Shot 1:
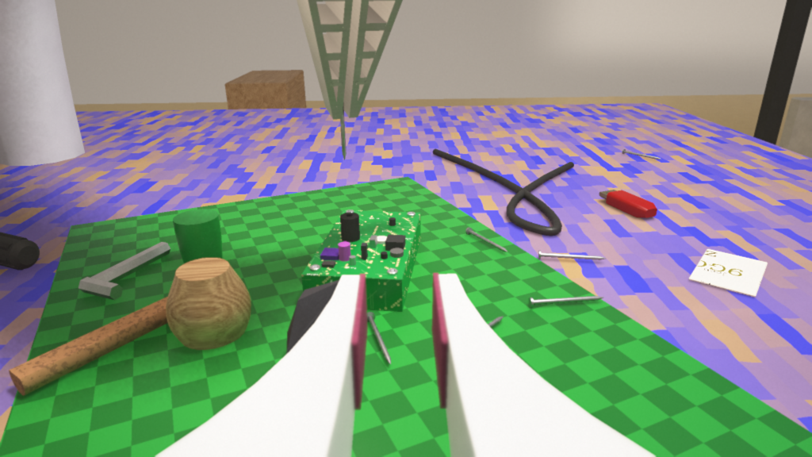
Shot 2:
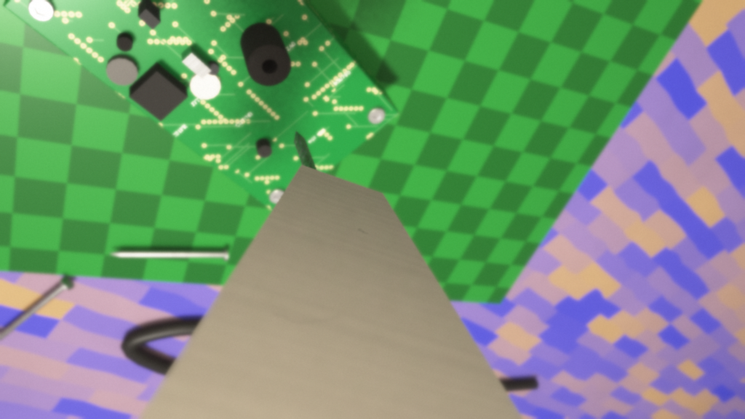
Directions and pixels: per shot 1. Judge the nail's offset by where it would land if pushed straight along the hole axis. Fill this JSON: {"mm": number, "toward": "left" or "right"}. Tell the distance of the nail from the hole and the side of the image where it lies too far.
{"mm": 1.0, "toward": "left"}
